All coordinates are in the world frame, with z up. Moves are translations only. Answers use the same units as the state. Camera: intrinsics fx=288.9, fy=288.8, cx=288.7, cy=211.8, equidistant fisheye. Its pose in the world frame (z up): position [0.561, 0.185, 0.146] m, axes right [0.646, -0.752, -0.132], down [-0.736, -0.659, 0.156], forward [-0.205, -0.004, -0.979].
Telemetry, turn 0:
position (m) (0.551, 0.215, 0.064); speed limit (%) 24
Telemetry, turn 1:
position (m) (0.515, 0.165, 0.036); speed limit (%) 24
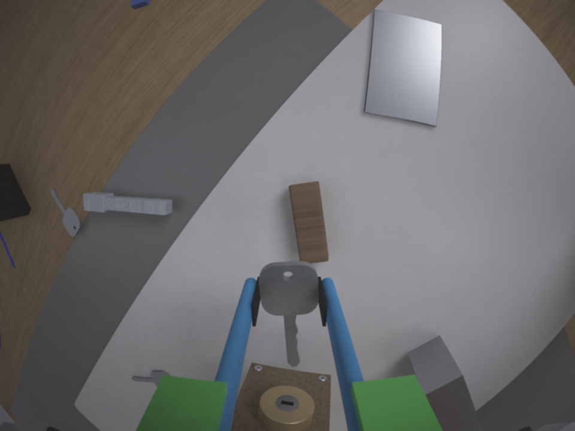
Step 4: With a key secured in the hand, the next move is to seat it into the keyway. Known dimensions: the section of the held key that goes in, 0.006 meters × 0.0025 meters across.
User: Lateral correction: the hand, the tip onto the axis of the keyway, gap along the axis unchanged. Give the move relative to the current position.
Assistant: (0.000, 0.000, 0.005)

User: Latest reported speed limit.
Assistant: 24%

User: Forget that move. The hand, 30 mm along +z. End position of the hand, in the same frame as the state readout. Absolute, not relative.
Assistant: (0.515, 0.165, 0.066)
